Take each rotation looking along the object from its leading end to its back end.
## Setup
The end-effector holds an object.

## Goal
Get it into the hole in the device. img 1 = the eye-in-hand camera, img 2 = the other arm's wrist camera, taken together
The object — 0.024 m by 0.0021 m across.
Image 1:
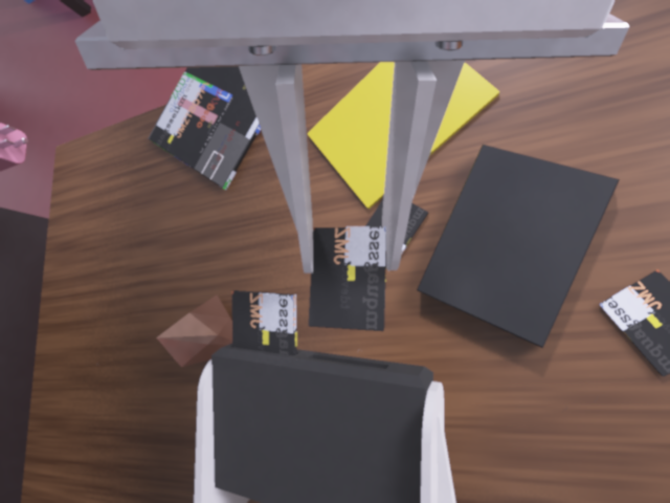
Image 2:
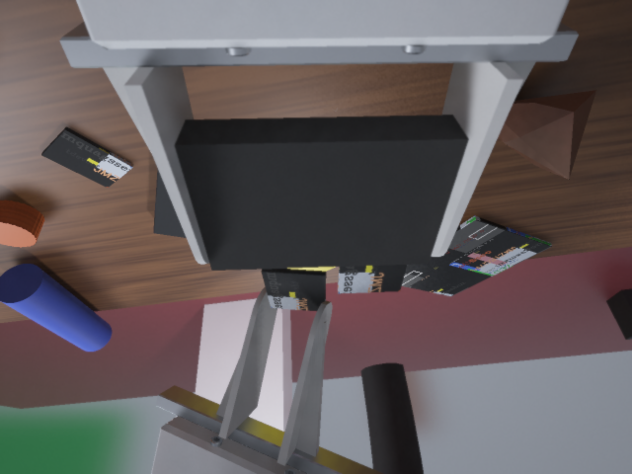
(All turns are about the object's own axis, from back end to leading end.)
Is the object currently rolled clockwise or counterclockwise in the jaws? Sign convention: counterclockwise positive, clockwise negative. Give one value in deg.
16.1
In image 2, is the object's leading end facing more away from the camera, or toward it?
toward
